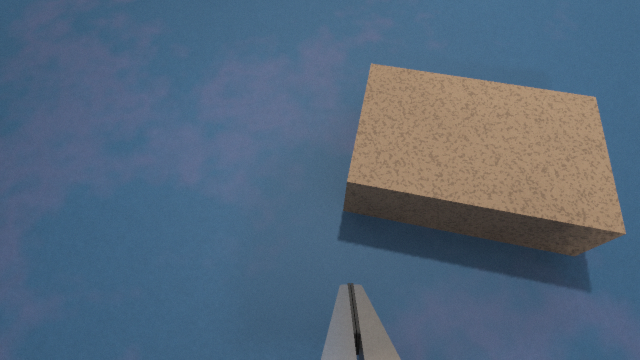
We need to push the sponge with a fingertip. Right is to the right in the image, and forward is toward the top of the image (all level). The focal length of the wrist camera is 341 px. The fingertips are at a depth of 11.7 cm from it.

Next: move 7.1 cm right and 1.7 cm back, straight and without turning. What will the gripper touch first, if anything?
Nothing

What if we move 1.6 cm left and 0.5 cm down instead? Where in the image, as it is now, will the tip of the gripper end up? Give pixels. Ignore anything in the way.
(304, 295)
